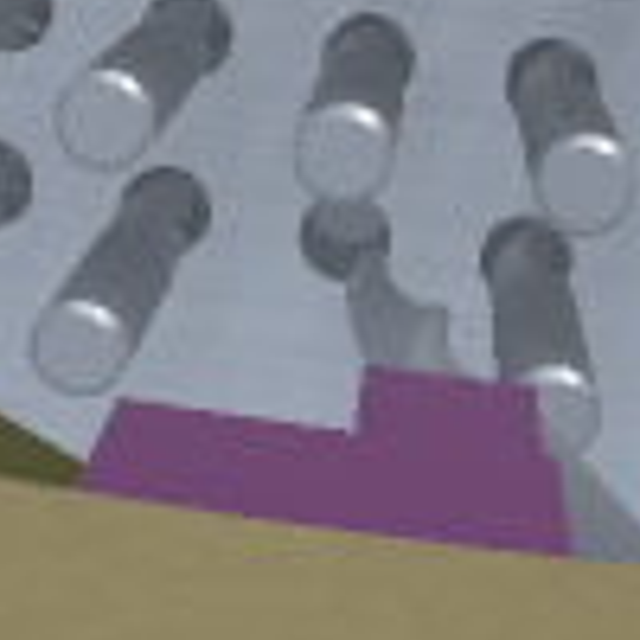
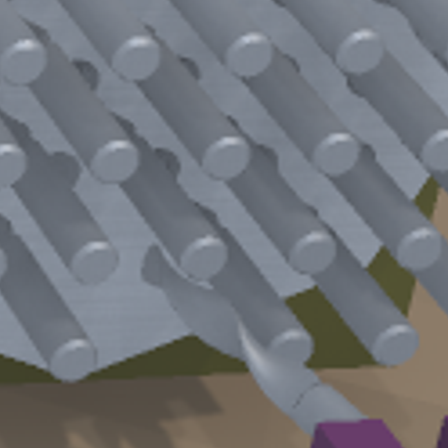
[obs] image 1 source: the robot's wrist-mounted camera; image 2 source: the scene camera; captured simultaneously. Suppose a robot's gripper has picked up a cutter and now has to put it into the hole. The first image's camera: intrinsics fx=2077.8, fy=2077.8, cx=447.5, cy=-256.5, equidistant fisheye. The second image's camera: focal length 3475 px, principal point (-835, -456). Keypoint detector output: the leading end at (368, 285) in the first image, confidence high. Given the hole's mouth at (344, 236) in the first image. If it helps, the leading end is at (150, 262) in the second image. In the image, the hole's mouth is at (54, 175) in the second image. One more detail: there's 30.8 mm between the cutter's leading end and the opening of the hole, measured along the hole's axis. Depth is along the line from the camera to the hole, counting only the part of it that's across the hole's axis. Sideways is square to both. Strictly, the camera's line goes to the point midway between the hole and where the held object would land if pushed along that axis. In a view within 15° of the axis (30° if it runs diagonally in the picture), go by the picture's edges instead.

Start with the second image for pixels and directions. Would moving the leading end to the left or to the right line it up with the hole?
Left

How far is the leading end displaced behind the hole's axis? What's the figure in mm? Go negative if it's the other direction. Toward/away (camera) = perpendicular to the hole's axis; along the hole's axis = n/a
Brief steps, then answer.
The second image: leading end at (150, 262), hole at (54, 175)
The first image: leading end at (368, 285), hole at (344, 236)
Let g be the gap along the axis, d the offset away from the second image's camera, and s the offset to the right in the second image
s ≈ 4.5 mm
In the second image it looks 19.9 mm out along the axis: 0.66 g + 0.75 d = 19.9
In the first image it looks 2.9 mm across the axis (right is positive): 0.69 d + 0.73 s = 2.9
Solving: g = 30.8 mm, d = -0.6 mm
Answer: -0.6

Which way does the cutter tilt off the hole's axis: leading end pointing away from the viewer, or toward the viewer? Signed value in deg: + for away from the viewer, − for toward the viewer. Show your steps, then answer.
Leading end at (150, 262)
30 mm back along its center line: (274, 371)
If it were straight, that would be at (231, 374)
The difference has a component of 26.3 px away from the viewer
At about 4.79 px/mm, that's 26.3 / 4.79 = 5.5 mm
Its tail end leans asin(5.5 / 30) = 11° that way, so its leading end points toward the viewer
Answer: -11

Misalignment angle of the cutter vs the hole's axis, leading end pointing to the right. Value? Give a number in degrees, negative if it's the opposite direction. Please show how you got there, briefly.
Leading end at (150, 262)
30 mm back along its center line: (274, 371)
If it were straight, that would be at (231, 374)
The difference has a component of 37.3 px to the right
At about 6.42 px/mm, that's 37.3 / 6.42 = 5.8 mm
Its tail end leans asin(5.8 / 30) = 11° that way, so its leading end points to the left
Answer: -11
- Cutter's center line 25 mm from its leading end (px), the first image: (444, 382)
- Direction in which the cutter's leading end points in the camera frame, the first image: [-0.26, -0.05, 0.96]
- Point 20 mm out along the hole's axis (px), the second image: (102, 242)
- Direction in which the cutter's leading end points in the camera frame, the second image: [-0.42, -0.40, 0.81]
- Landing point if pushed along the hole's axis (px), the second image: (75, 158)
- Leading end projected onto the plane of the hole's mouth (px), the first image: (379, 210)
